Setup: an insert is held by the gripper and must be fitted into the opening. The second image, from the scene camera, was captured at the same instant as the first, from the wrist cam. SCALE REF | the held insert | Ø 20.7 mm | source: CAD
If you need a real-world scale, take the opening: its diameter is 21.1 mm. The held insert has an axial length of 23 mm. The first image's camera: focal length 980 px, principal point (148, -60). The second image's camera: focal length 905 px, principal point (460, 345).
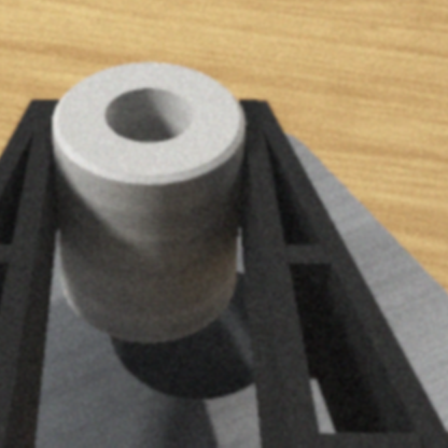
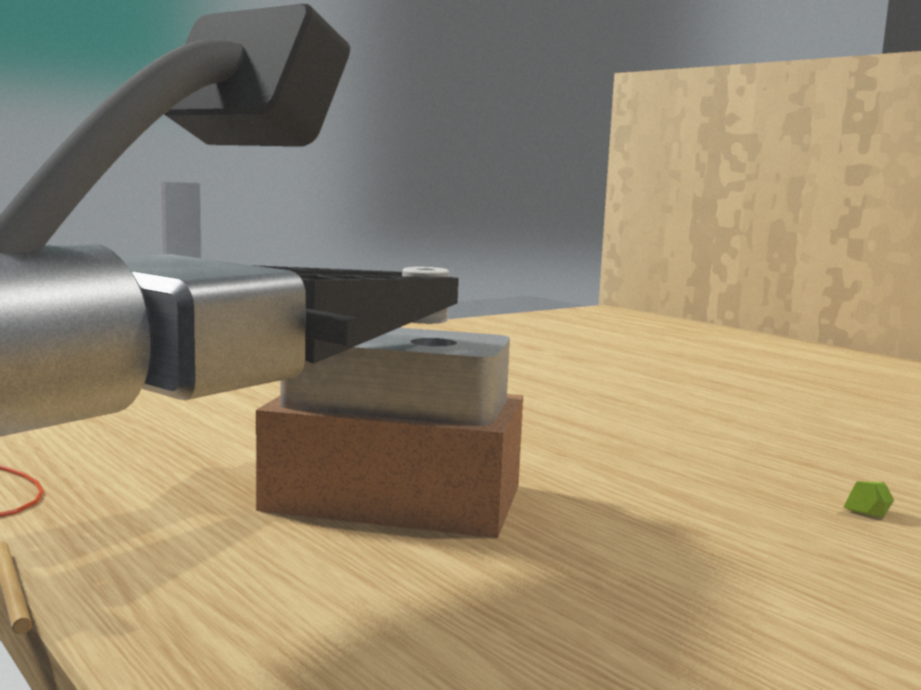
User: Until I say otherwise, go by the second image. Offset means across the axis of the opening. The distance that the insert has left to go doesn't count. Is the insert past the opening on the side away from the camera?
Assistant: Yes

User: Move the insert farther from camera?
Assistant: No
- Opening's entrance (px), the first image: (195, 324)
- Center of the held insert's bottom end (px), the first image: (148, 270)
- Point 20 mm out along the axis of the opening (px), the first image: (199, 199)
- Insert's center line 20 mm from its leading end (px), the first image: (148, 135)
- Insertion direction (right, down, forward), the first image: [0.00, 0.89, 0.46]
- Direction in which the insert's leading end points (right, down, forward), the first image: [0.00, 0.89, 0.46]
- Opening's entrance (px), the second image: (433, 341)
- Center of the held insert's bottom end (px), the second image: (424, 320)
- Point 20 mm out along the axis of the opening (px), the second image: (435, 297)
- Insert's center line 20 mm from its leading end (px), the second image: (425, 275)
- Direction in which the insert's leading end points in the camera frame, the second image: [-0.04, 0.98, 0.19]
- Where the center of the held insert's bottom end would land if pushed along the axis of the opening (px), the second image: (423, 340)
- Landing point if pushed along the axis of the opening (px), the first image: (148, 324)
